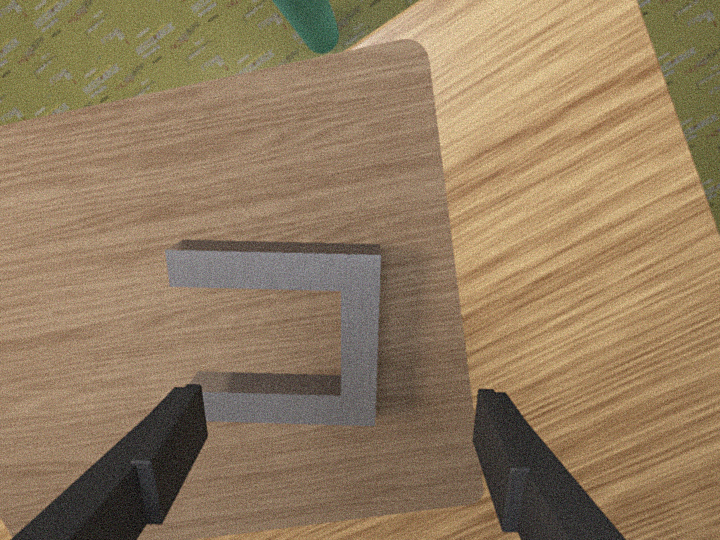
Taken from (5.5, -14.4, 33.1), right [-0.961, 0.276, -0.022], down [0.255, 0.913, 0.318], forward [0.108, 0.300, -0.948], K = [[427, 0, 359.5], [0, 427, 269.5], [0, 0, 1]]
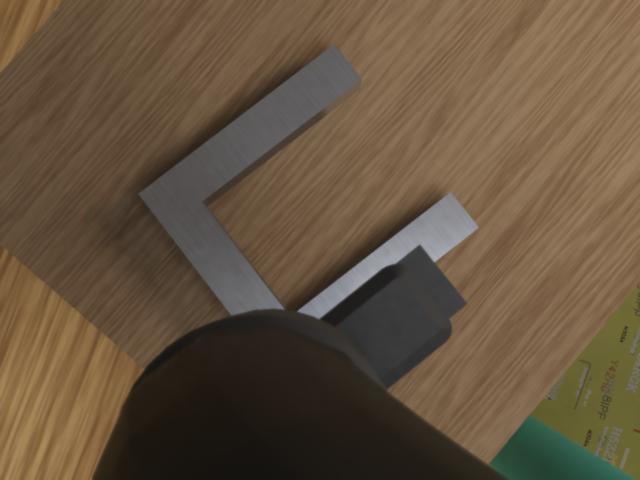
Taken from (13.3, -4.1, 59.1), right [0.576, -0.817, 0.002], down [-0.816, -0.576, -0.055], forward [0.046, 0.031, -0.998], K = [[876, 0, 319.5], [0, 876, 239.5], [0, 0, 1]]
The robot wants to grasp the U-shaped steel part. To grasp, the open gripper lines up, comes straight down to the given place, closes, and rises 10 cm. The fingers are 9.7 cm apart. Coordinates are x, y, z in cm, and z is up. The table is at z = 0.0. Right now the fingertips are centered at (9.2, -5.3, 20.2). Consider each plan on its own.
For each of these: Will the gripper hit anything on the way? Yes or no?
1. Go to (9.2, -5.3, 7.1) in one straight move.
No
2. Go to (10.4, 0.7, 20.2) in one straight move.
No
